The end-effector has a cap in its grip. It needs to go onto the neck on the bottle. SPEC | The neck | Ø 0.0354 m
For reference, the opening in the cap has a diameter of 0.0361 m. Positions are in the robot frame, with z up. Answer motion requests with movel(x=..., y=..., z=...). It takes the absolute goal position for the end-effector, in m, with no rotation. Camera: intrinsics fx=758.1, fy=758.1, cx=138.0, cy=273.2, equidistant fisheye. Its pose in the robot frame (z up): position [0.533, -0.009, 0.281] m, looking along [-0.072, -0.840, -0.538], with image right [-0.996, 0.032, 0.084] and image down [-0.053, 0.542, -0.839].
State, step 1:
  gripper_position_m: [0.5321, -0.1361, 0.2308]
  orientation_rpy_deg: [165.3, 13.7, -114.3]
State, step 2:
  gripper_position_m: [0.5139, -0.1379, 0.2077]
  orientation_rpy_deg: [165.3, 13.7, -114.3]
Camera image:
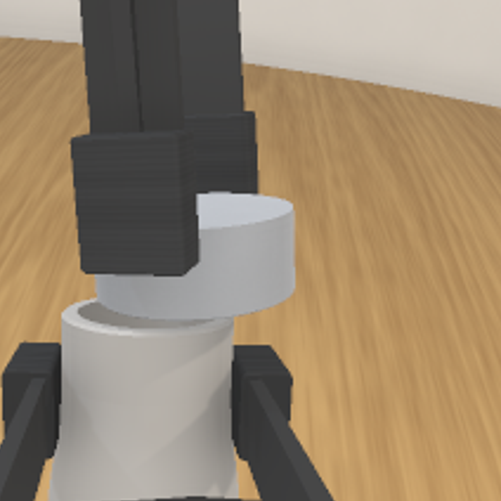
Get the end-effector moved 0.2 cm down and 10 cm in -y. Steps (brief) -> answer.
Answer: Now at [0.5139, -0.1379, 0.2077]
Move by [0.0000, -0.1000, -0.0020]
x: 0.5139 + 0.0000 = 0.5139
y: -0.1379 - 0.1000 = -0.2379
z: 0.2077 - 0.0020 = 0.2057
=> movel(x=0.5139, y=-0.2379, z=0.2057)

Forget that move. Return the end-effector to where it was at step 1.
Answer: movel(x=0.5321, y=-0.1361, z=0.2308)

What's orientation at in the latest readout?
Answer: [165.3, 13.7, -114.3]
